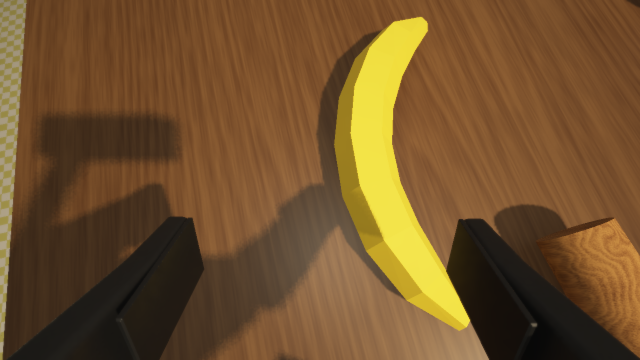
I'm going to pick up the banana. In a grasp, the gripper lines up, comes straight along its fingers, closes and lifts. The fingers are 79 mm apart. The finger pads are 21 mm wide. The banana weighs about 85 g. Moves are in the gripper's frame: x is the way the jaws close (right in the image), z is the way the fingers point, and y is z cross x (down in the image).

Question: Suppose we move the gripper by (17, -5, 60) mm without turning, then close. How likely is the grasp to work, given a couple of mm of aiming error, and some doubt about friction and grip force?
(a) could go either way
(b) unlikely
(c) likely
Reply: a

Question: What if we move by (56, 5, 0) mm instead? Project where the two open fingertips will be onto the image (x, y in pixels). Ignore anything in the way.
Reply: (376, 257) and (628, 259)

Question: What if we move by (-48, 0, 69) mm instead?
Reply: (156, 158) and (308, 158)

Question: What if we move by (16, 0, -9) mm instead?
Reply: (243, 264) and (519, 266)

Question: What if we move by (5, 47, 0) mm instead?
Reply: (233, 340) and (440, 343)

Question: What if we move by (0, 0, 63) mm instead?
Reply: (245, 163) and (404, 163)

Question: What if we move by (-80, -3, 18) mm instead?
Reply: (0, 204) and (214, 205)

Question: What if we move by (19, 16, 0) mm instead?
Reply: (262, 281) and (498, 283)
